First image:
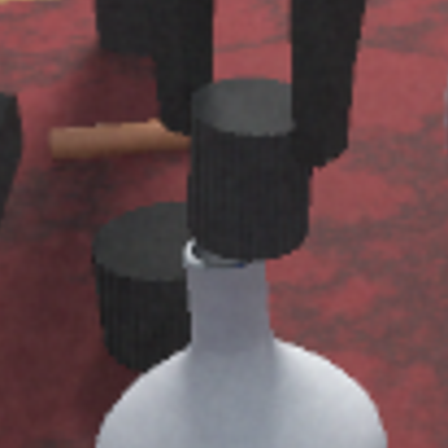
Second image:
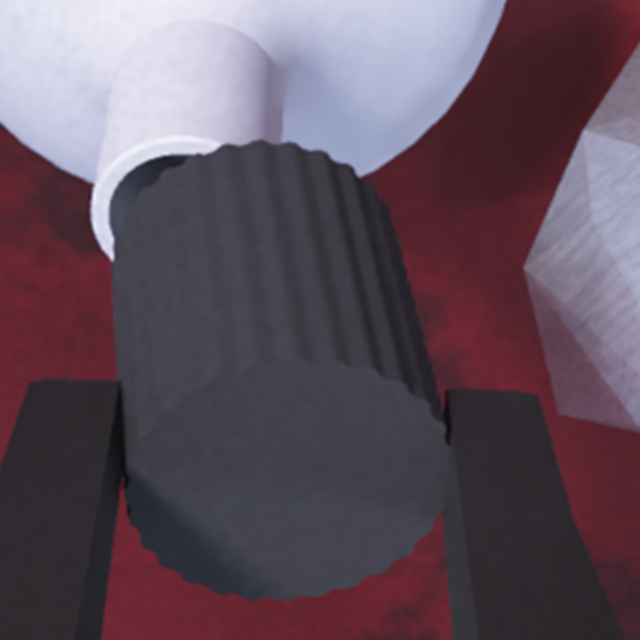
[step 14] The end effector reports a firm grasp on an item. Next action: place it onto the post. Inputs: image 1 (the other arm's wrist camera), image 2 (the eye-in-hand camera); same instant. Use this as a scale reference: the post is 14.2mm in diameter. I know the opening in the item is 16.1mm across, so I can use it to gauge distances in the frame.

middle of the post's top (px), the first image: (224, 248)
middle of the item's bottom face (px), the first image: (247, 227)
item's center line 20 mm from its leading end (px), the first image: (252, 124)
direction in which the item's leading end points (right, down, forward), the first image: [-0.07, 0.87, 0.49]
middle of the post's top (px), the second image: (185, 219)
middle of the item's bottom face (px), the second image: (255, 263)
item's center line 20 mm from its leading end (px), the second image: (284, 447)
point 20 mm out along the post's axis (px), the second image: (168, 391)
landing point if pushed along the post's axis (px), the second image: (257, 219)
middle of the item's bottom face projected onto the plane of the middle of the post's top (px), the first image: (249, 255)
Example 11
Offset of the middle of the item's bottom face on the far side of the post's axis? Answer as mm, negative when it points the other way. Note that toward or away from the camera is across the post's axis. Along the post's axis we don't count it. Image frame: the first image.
-3
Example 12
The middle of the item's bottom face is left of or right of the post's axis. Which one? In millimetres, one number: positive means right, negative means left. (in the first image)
4
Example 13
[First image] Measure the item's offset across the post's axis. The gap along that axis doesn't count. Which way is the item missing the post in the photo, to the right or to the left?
It's missing it to the right.
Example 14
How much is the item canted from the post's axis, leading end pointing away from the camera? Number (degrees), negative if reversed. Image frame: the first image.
4.2
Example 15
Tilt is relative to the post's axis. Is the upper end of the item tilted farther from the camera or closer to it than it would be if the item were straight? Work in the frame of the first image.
closer
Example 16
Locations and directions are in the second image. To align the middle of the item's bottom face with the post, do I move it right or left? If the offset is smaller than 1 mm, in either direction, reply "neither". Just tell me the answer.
left
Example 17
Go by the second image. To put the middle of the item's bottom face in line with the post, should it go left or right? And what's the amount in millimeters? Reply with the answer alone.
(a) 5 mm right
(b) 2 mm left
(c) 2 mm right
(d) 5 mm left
d
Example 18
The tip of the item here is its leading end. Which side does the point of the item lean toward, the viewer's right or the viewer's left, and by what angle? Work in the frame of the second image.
The viewer's left, 7.0°
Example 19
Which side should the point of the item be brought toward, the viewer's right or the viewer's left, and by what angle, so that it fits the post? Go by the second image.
The viewer's right, 7.0°
